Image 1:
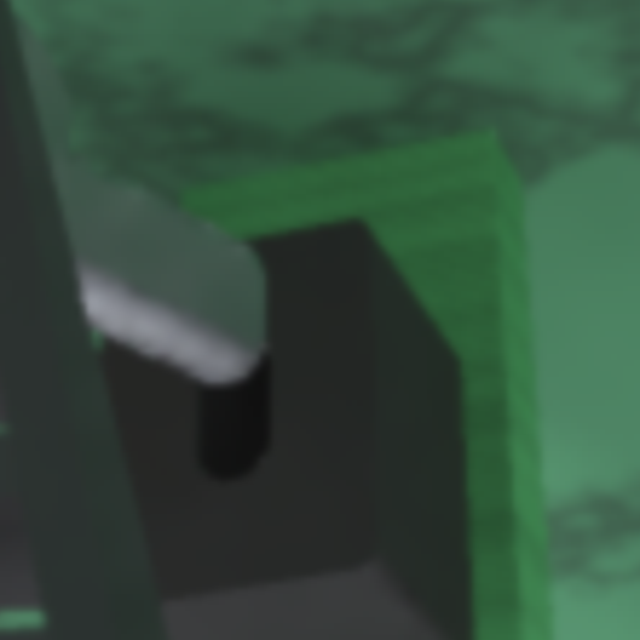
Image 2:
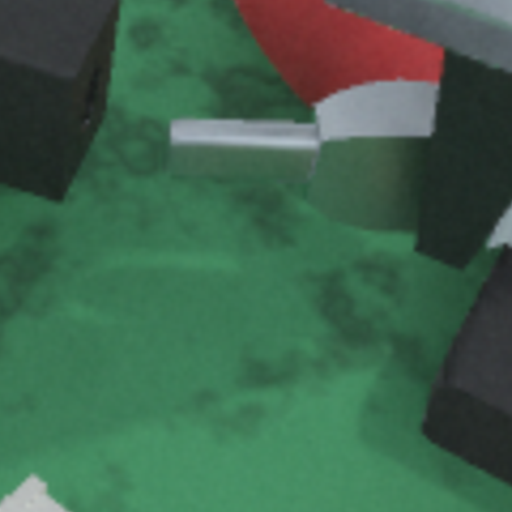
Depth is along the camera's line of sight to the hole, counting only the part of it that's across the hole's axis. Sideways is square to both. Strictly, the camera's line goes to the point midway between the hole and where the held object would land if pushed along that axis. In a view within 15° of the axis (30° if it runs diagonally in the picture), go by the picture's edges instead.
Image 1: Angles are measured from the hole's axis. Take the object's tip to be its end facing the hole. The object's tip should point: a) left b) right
a
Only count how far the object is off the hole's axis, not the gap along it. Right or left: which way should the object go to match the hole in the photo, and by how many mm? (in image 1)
Left, 3 mm
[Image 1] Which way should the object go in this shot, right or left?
It should go left.
